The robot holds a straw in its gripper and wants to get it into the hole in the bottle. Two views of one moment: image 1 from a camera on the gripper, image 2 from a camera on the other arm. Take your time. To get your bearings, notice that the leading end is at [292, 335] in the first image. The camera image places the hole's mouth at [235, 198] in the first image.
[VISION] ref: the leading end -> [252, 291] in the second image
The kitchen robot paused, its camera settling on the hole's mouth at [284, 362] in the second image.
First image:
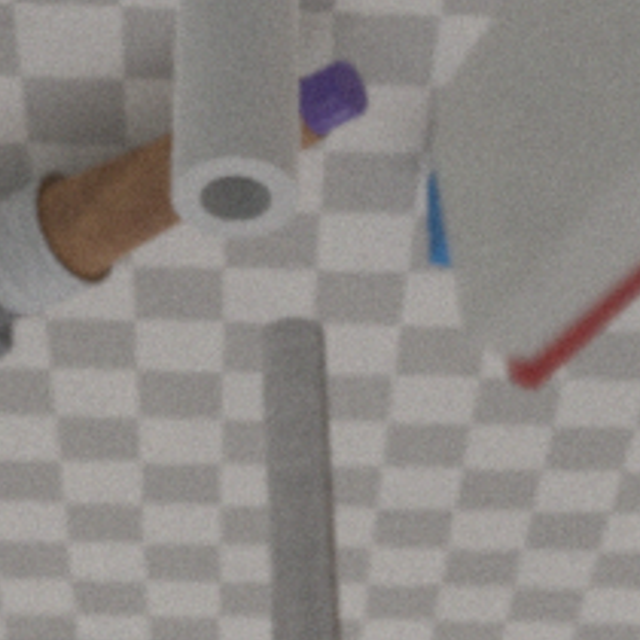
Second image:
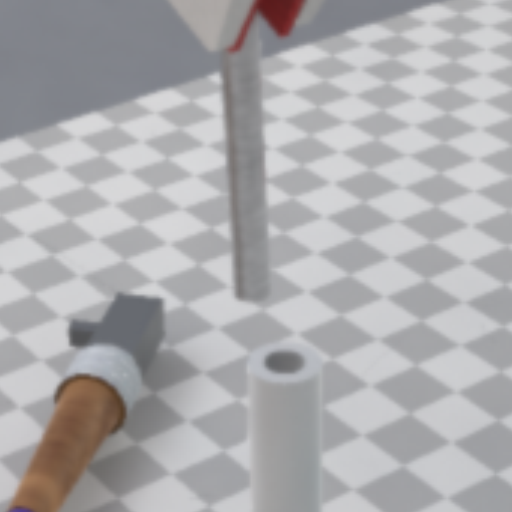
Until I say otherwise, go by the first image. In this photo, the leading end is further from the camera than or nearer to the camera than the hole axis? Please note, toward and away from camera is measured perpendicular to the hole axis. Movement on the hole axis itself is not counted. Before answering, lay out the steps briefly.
The first image: leading end at [292, 335], hole at [235, 198]
The second image: leading end at [252, 291], hole at [284, 362]
Let g be the gap along the axis, d the offset away from the first image's camera, and s the offset to the right in the first image
s ≈ 4.1 mm
In the first image it looks 9.2 mm out along the axis: 0.79 g + 0.62 d - 0.01 s = 9.2
In the second image it looks -3.7 mm across the axis (right is positive): -0.62 d - 0.79 s = -3.7
Solving: g = 11.1 mm, d = 0.7 mm
=> further
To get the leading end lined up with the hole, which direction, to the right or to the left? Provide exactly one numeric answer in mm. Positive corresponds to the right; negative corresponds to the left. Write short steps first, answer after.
Leading end at [292, 335], hole at [235, 198]
Gap along the axis ≈ 11.1 mm
Pushed straight in, it lands at [292, 206]
Its miss has a component of 57.2 px to the right
Scale that way ≈ 14.11 px/mm
Offset = 57.2 / 14.11 = 4.1 mm
=> -4.1
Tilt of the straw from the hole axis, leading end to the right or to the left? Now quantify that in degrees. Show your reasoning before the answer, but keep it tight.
Leading end at [292, 335]
20 mm back along its center line: [304, 588]
If it were straight, that would be at [292, 589]
The difference has a component of 11.6 px to the right
At about 15.29 px/mm, that's 11.6 / 15.29 = 0.8 mm
Its tail end leans asin(0.8 / 20) = 2° that way, so its leading end points to the left
=> left, 2°
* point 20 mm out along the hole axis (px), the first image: [232, 438]
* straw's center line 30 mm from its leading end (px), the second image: [240, 62]
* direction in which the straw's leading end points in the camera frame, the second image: [0.06, 0.89, 0.46]
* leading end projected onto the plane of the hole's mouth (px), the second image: [254, 370]
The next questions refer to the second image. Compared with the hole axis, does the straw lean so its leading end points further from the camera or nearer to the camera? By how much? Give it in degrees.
further, 2°
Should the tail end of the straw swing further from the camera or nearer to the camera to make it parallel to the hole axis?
further
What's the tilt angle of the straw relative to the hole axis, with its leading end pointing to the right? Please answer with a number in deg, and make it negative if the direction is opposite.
2
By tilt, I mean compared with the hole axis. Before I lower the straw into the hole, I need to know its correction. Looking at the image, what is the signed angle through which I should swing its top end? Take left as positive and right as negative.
-2°
